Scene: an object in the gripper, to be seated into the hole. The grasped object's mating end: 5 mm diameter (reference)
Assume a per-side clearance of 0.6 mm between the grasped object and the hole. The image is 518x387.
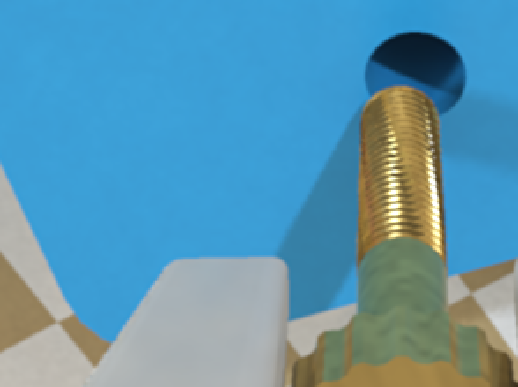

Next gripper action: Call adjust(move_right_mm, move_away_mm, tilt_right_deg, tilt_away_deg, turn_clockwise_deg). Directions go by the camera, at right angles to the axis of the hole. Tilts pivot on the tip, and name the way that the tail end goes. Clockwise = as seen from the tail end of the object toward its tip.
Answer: adjust(0.9, -2.4, -2, 3, 0)
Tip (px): (399, 119)
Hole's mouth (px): (415, 76)
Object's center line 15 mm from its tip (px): (401, 244)
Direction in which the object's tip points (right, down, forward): [-0.01, -0.34, 0.94]
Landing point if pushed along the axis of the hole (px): (400, 110)
